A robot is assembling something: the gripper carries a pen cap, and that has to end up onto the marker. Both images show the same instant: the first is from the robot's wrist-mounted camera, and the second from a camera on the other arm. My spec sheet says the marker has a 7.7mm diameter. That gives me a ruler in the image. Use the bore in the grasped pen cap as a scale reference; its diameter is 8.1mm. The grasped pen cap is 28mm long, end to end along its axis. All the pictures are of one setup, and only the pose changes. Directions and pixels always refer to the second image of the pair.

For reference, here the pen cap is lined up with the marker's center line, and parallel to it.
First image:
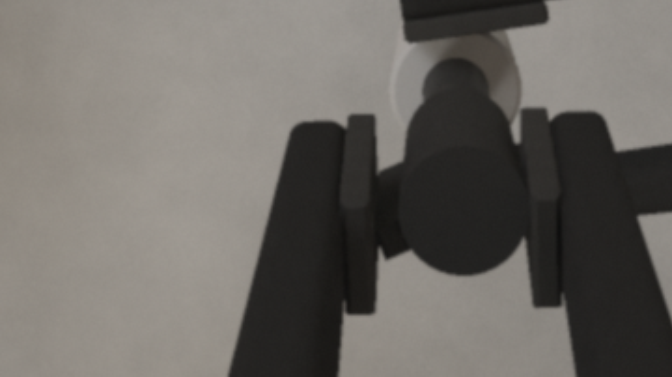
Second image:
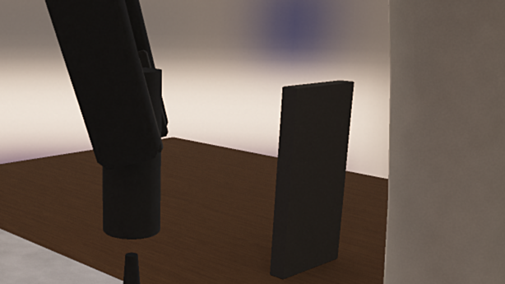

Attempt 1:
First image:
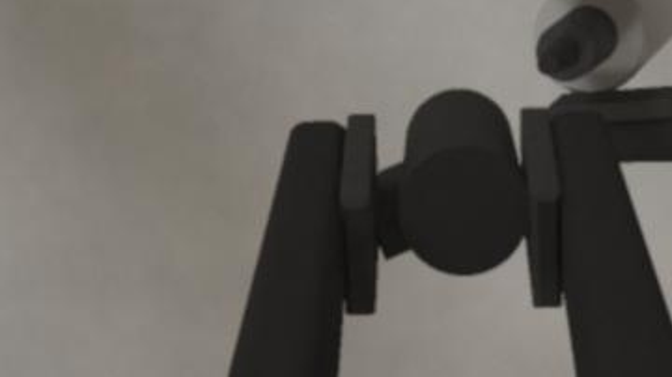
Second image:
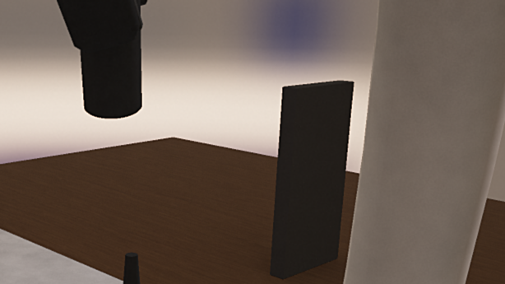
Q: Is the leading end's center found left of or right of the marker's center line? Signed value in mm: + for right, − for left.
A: -3.2
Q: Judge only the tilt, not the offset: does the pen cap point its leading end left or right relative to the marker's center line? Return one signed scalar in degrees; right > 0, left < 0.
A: 2
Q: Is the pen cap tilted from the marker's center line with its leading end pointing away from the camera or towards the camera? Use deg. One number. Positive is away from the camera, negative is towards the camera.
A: 15
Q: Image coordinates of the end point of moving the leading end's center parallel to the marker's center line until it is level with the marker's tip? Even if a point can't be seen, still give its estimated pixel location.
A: [114, 248]
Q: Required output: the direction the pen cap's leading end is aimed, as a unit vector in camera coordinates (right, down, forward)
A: [0.03, 0.85, 0.53]
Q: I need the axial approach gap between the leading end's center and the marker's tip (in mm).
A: 26.1 mm

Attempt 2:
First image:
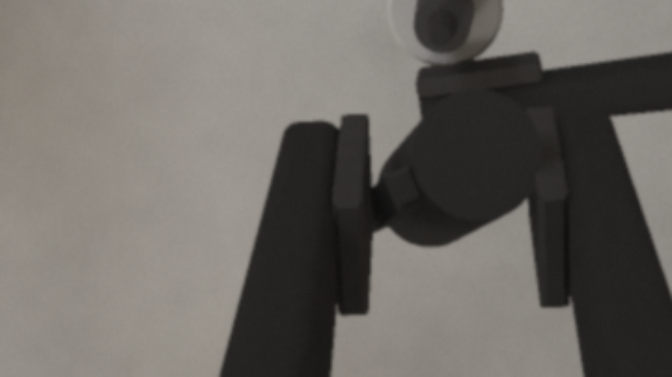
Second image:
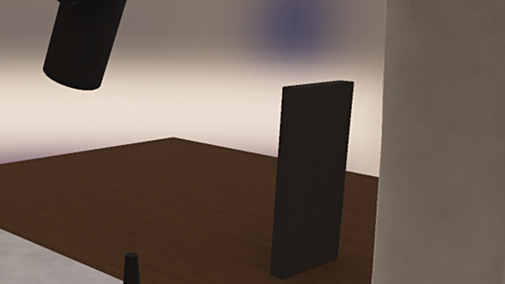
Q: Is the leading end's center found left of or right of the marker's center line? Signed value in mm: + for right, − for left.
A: -10.2
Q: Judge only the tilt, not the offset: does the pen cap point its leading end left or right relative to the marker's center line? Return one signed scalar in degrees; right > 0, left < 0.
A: -17
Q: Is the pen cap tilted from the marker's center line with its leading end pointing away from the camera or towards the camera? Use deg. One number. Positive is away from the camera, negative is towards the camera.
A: 13
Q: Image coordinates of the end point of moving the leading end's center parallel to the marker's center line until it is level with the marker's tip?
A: [75, 251]
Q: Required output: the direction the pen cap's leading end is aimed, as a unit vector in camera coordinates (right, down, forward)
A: [-0.30, 0.83, 0.47]
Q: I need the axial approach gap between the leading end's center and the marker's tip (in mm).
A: 31.4 mm

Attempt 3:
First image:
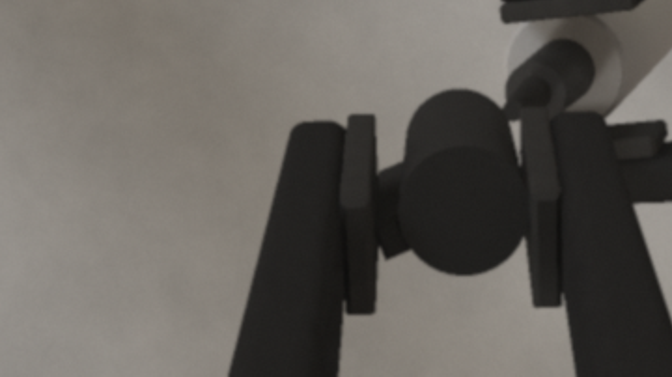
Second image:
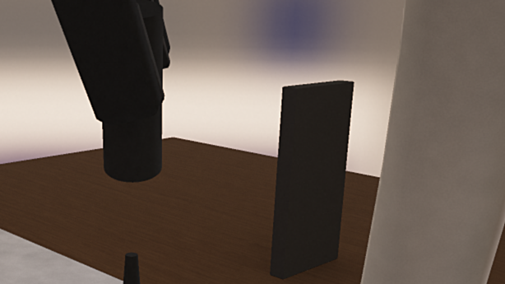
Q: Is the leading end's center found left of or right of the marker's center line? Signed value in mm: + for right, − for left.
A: 0.2
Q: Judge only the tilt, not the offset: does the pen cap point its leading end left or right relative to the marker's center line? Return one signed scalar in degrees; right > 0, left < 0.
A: 1
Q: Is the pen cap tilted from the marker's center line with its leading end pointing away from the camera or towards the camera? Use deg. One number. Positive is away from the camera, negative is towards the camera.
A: 17
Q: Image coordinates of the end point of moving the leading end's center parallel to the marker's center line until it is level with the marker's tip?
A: [132, 252]
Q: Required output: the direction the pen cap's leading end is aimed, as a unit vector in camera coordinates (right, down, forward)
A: [0.01, 0.84, 0.55]
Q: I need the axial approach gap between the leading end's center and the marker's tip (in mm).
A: 15.6 mm

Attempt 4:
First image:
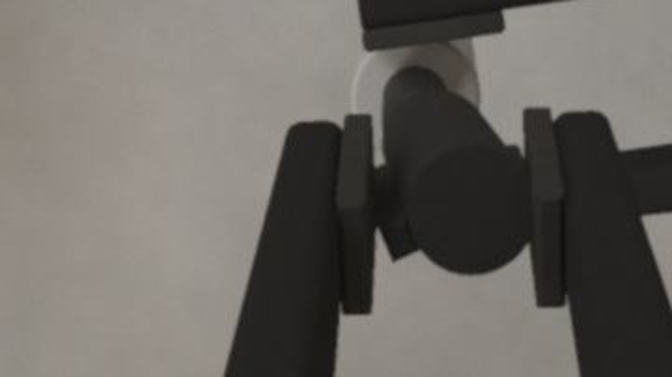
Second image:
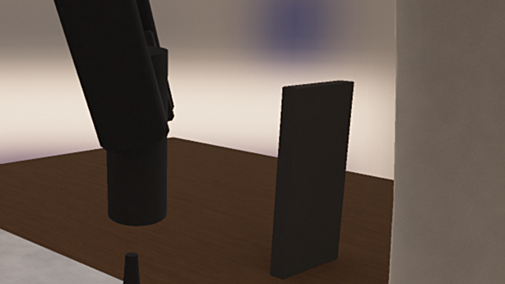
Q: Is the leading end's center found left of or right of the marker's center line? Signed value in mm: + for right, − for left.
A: 1.0
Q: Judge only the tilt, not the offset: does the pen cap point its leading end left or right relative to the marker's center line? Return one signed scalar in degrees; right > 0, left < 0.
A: 1
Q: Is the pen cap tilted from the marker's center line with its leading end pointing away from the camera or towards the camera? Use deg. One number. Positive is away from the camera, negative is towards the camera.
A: 6
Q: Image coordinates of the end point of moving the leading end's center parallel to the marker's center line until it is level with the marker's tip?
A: [137, 259]
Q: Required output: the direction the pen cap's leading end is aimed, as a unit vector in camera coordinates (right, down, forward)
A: [0.01, 0.92, 0.39]
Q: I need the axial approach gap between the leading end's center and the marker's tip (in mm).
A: 8.1 mm
